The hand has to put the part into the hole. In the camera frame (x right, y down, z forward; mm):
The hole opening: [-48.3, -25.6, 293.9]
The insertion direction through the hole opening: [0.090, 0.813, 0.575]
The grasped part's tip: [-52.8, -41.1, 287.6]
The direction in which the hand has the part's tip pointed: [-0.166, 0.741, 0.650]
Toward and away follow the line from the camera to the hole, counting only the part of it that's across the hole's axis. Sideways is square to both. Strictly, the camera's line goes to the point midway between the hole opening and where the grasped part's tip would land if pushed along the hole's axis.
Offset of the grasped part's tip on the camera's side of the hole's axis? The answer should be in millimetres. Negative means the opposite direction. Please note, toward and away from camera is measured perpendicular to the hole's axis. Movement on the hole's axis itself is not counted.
-4
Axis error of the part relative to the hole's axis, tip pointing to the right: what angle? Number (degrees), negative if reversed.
-12.8
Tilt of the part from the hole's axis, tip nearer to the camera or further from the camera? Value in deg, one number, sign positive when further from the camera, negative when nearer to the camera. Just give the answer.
9.5
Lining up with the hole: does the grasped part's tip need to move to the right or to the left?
right
